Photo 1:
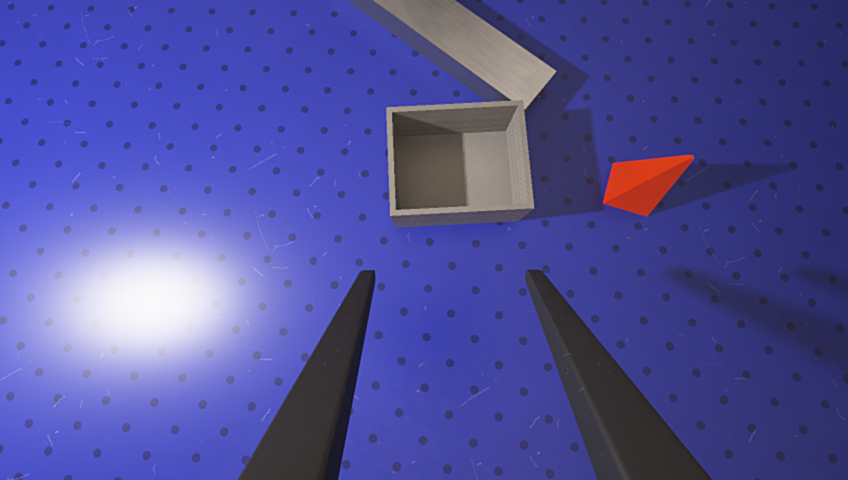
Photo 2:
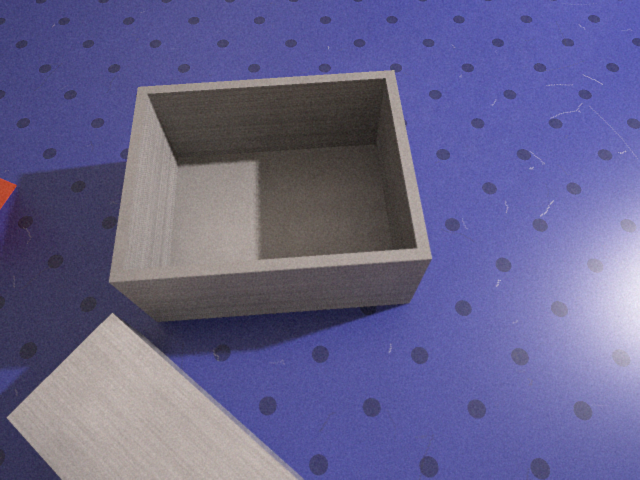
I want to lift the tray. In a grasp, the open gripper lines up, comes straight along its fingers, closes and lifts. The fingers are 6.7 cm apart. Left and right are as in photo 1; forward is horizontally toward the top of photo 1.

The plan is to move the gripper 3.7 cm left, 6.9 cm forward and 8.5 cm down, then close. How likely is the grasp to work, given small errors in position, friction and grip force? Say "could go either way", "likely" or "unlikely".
could go either way
